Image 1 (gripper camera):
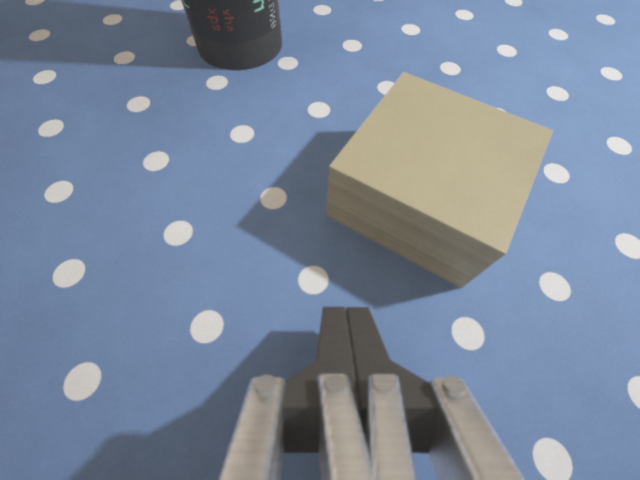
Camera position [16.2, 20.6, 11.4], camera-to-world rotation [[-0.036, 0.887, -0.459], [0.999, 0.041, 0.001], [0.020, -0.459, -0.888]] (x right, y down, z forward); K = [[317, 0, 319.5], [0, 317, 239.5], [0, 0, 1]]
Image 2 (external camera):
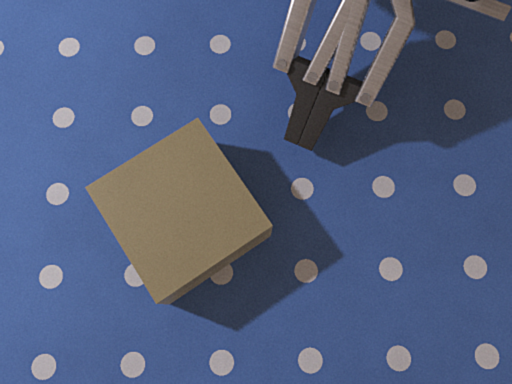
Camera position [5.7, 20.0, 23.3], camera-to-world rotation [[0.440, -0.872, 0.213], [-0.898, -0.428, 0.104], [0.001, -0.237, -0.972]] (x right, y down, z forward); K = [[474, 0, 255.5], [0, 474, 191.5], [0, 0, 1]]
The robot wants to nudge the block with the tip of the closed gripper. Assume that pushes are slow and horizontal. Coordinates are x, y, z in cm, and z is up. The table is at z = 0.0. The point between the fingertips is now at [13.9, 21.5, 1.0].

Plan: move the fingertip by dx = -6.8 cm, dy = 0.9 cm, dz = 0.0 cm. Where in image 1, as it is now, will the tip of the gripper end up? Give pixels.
[365, 162]

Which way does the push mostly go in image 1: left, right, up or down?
up

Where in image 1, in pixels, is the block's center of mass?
[431, 175]

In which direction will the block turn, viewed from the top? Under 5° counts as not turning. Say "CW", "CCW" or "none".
CW
